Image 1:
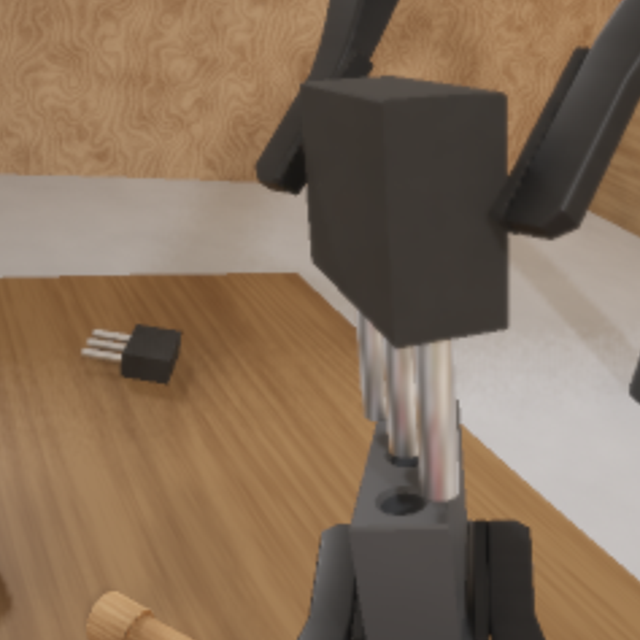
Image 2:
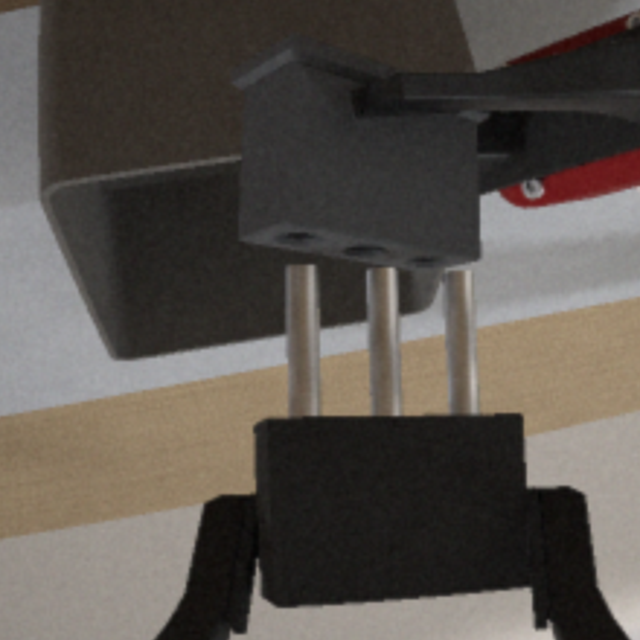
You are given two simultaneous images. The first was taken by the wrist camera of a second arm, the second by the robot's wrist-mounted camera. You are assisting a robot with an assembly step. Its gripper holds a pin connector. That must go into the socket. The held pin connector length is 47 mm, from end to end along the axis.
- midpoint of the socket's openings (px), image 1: (410, 454)
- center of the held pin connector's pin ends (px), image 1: (406, 449)
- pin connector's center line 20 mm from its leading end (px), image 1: (397, 306)
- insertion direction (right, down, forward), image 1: [0.03, 0.93, 0.36]
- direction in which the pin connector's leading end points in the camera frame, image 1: [0.00, 0.93, 0.36]
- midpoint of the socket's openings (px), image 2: (365, 251)
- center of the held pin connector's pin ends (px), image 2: (382, 270)
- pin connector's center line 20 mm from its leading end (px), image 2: (386, 406)
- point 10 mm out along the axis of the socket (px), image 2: (366, 319)
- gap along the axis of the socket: 2.5 mm
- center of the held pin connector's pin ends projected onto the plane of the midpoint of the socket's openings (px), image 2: (381, 254)
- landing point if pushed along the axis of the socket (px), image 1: (408, 465)
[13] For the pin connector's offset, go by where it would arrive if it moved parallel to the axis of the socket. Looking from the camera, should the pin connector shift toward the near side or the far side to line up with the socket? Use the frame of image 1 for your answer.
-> Far side
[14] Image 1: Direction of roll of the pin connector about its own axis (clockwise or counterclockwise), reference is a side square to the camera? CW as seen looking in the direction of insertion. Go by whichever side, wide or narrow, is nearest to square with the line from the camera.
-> counterclockwise
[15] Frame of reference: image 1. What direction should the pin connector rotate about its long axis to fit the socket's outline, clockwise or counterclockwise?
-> clockwise
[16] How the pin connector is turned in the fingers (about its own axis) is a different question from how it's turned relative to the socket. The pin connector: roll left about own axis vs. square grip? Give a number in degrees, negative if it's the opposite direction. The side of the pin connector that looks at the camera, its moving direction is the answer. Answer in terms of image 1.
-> 22.1
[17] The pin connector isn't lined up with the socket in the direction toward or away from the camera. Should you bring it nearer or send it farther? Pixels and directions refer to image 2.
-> Nearer
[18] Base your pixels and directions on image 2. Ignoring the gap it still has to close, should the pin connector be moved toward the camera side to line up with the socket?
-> Yes
